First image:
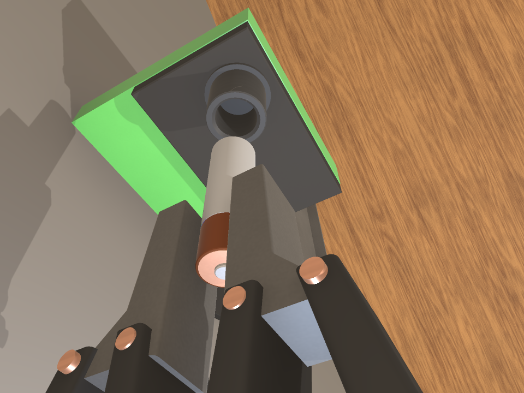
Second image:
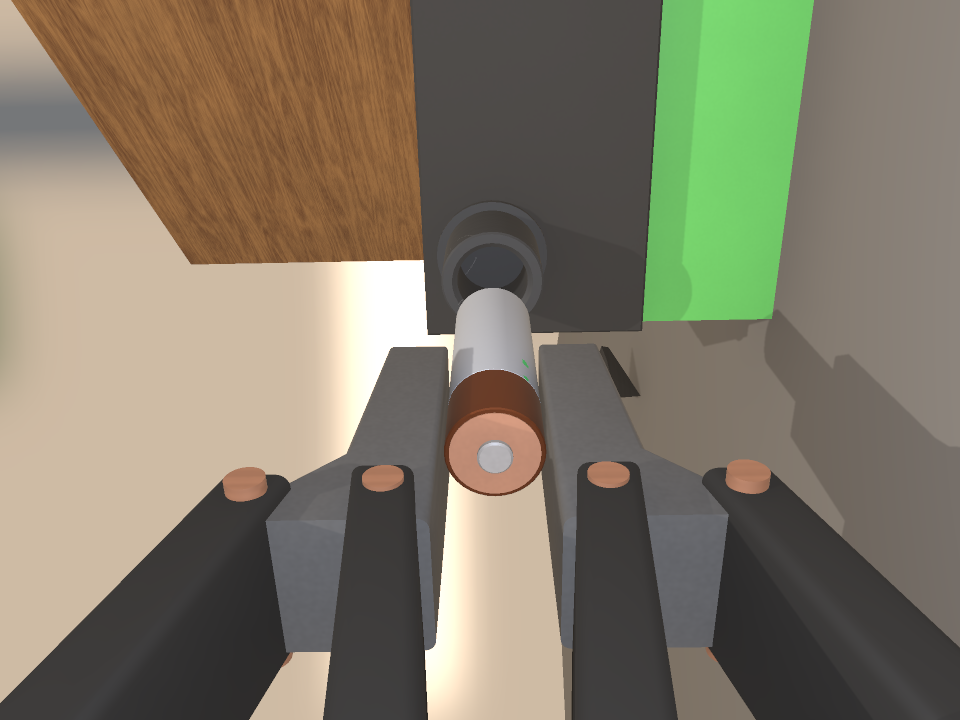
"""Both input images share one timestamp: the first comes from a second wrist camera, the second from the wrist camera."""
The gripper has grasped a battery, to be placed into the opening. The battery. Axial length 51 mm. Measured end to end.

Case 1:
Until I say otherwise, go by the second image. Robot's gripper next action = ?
It's lined up and straight, so slide it straight in.
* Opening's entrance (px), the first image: x=236, y=119
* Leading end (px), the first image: x=233, y=154
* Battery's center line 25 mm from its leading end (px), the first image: x=229, y=203
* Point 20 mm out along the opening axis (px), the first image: x=233, y=149
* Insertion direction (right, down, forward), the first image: [-0.01, -0.62, 0.78]
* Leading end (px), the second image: x=492, y=322
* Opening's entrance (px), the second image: x=492, y=282
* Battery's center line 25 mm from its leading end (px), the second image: x=493, y=377
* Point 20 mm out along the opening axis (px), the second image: x=493, y=315
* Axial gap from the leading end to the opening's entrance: 23 mm
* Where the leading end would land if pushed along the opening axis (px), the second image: x=492, y=282
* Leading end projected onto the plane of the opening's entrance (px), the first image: x=236, y=119
